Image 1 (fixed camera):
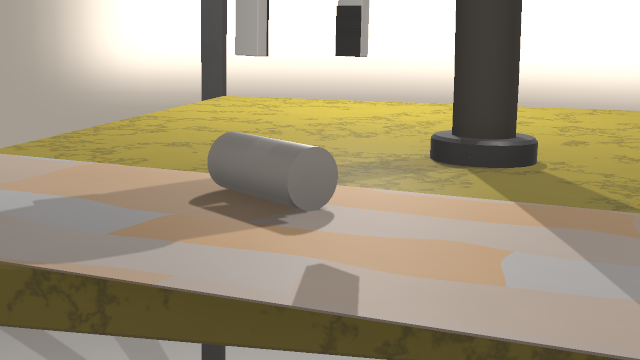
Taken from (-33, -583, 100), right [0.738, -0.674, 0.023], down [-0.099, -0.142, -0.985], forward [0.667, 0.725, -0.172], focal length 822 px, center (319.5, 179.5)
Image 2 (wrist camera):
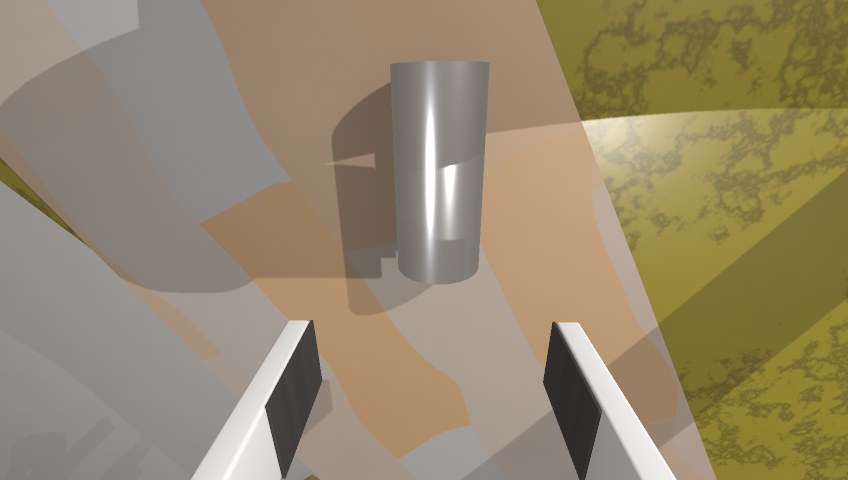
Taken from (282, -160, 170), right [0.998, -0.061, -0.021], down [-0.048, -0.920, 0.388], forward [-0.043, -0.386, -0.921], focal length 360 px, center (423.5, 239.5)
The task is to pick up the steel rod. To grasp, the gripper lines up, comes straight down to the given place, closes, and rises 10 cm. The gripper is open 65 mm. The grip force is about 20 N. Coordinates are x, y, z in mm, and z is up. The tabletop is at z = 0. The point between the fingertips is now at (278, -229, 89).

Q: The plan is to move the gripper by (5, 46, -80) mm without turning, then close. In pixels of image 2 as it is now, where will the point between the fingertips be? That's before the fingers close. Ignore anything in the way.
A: (437, 146)

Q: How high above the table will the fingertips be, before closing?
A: 9 mm

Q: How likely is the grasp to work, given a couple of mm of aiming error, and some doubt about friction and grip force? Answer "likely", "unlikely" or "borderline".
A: likely
